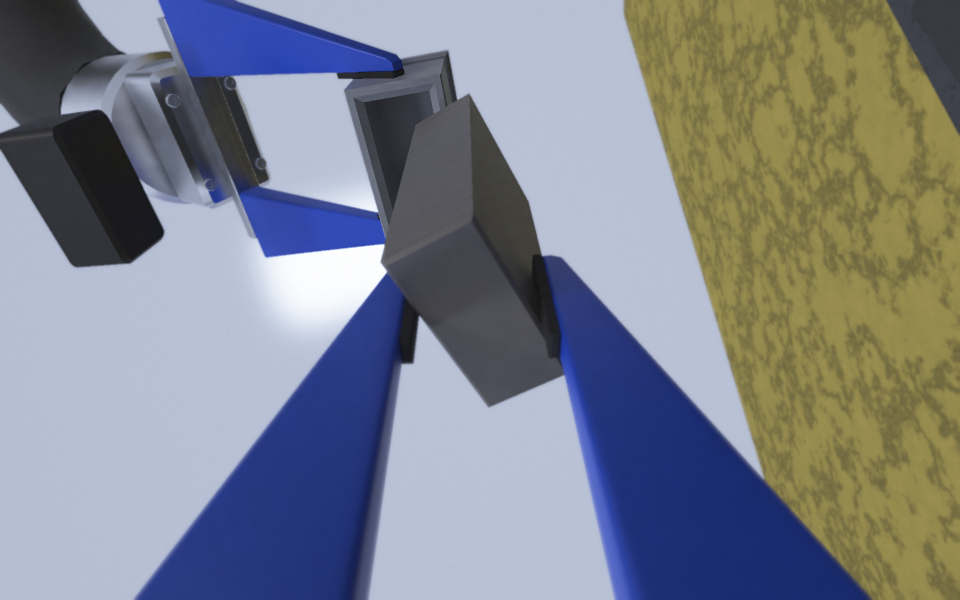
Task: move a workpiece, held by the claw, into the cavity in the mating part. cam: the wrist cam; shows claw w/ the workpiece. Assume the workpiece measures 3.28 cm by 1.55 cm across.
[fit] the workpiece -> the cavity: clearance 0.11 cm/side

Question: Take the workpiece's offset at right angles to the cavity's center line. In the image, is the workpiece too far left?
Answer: No

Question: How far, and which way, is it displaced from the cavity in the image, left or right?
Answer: 17.1 mm right

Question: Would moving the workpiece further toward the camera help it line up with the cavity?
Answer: No

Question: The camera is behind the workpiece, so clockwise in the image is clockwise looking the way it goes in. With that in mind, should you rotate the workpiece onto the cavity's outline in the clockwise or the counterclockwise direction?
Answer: Rotate it in the clockwise direction.

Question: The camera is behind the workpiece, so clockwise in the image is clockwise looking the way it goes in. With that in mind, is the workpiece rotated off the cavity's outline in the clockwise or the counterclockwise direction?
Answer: It's rotated off in the counterclockwise direction.

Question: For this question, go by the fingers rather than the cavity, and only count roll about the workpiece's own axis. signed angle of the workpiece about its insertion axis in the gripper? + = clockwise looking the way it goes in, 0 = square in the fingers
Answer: -27°
